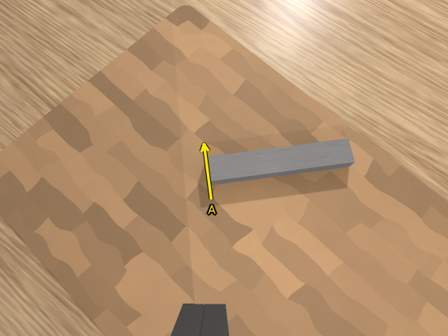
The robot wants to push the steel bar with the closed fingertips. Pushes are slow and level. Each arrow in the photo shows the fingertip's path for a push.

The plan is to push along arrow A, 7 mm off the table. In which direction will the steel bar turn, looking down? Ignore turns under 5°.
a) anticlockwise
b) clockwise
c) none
b
